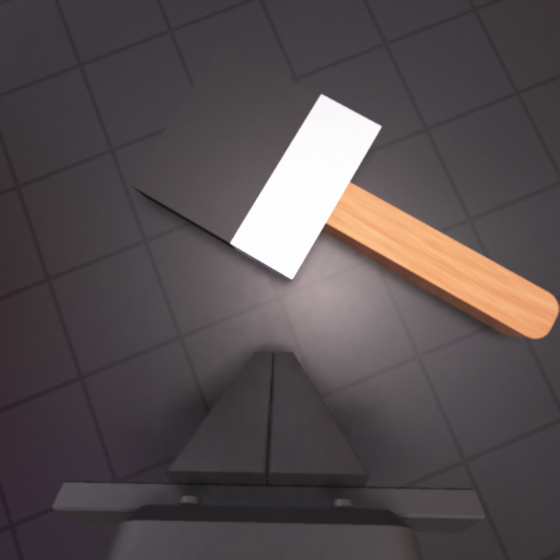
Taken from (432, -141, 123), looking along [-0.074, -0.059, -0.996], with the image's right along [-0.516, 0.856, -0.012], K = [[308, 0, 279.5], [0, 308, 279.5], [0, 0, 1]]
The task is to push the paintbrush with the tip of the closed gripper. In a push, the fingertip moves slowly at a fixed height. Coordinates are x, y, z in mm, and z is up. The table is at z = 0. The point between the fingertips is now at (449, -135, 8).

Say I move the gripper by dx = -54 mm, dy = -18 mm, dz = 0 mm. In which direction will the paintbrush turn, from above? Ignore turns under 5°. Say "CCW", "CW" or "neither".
neither
